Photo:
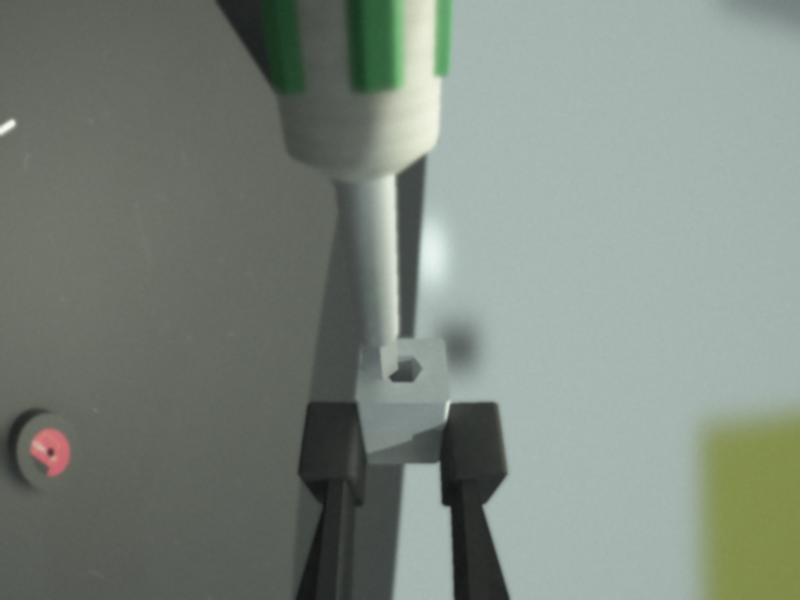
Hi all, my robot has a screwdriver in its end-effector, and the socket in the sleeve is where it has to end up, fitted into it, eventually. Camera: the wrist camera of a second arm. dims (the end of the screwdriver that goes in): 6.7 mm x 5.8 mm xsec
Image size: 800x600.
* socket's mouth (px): [402, 368]
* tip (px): [380, 365]
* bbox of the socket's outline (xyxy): [383, 355, 421, 382]
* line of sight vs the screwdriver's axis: 33.4 degrees
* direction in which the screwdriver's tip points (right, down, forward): [0.01, 0.67, 0.74]
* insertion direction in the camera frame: [0.00, 0.75, 0.66]
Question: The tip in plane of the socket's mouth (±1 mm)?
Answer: yes
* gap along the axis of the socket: 0.5 mm
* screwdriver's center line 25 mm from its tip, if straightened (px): [372, 244]
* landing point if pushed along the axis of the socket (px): [380, 367]
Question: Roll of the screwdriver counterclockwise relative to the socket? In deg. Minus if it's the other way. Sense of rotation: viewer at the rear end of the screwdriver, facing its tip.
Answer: -19.1
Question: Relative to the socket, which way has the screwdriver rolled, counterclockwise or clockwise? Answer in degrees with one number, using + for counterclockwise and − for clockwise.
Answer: -19.1
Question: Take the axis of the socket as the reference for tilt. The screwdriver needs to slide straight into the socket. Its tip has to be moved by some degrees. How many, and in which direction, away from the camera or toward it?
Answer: 6.4 degrees, toward the camera.
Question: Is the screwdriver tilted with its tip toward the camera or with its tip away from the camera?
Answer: It's tilted 6.4° with its tip away from the camera.
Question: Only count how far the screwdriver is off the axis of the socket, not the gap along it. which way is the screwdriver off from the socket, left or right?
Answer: left
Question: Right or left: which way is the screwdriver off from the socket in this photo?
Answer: It's off to the left.
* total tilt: 6.4 degrees
